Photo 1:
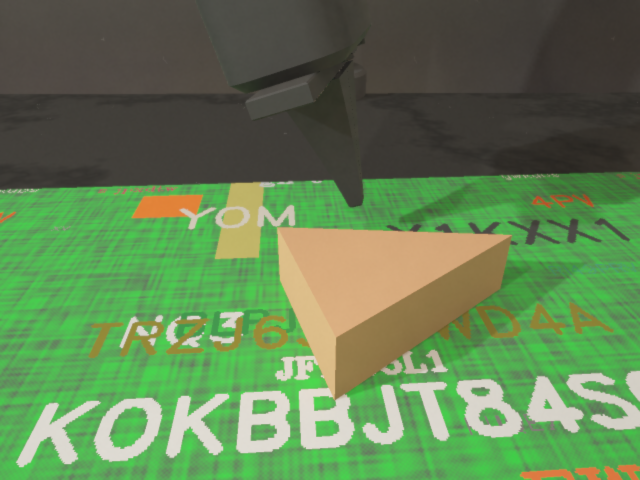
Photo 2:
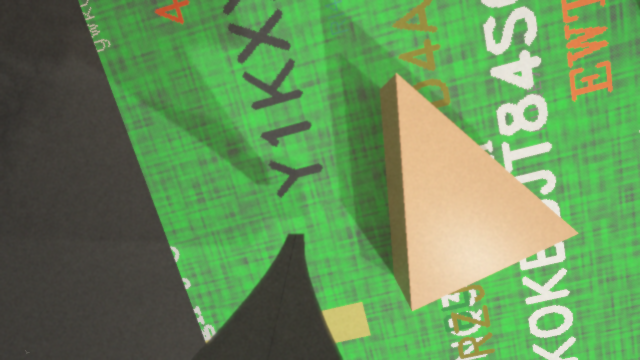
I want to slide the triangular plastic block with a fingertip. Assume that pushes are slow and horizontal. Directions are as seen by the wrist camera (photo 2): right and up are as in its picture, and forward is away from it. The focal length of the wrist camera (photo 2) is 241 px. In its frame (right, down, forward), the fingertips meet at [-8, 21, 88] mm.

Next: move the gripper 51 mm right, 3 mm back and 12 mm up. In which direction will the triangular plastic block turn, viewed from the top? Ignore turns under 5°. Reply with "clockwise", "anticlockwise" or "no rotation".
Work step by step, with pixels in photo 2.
The push goes from [296, 238] to [438, 207].
In photo 2, it goes mostly right.
The center of mass is at [446, 203].
The push's line passes through the center of mass.
Pushing right, through the center of mass, slides it with almost no turn.
Answer: no rotation
